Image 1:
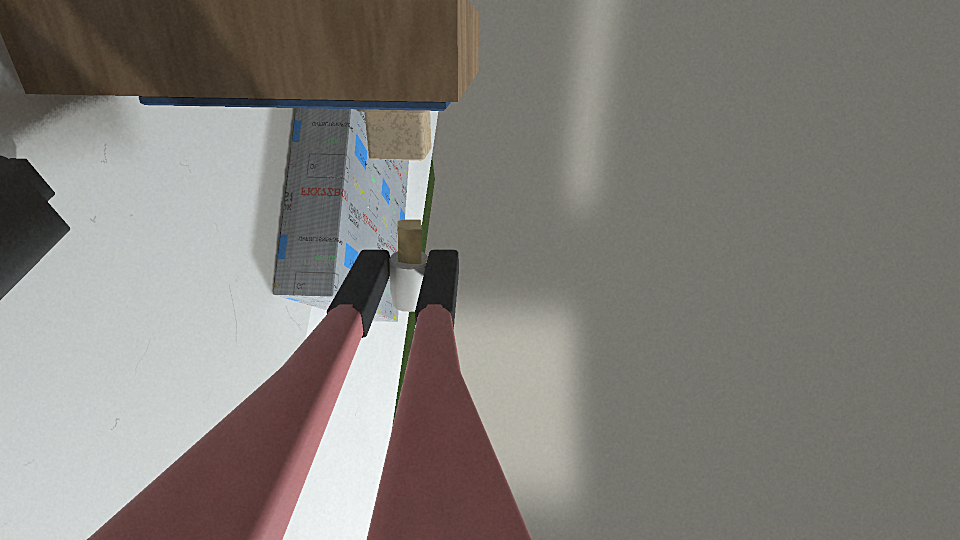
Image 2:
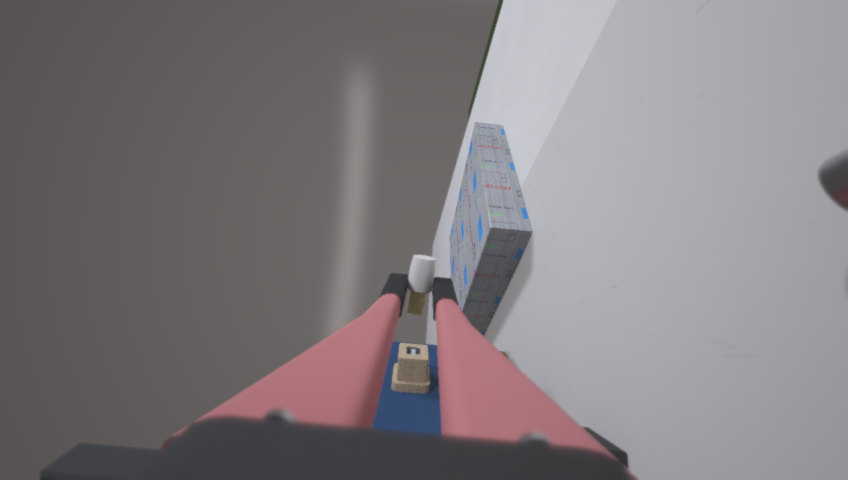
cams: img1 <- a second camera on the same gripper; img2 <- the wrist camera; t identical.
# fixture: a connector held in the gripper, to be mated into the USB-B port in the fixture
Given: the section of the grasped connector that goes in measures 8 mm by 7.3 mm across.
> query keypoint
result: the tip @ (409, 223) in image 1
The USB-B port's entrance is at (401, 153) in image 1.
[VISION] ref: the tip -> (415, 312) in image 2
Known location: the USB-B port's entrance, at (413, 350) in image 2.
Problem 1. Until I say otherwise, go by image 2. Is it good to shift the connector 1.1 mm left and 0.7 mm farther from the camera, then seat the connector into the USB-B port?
No. That move goes the wrong way. Tilt the connector's rear end 4 deg left, pivoting on its tip. Roll it 11 deg counterclockwise, as seen from its rear end. Move the connector 1.1 mm right and 0.7 mm farther from the camera. Then slide it straight in.
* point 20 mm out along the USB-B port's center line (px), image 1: (405, 218)
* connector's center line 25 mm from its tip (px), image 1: (409, 292)
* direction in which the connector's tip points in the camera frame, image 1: [0.08, -0.88, -0.48]
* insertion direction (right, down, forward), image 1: [0.01, -0.89, -0.45]
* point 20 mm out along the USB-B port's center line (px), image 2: (417, 314)
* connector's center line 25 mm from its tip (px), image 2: (423, 265)
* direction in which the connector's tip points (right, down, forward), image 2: [-0.16, 0.98, 0.11]
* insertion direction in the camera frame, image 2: [-0.10, 0.99, 0.14]
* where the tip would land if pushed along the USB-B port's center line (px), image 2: (411, 351)
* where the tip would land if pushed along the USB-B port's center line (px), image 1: (405, 154)
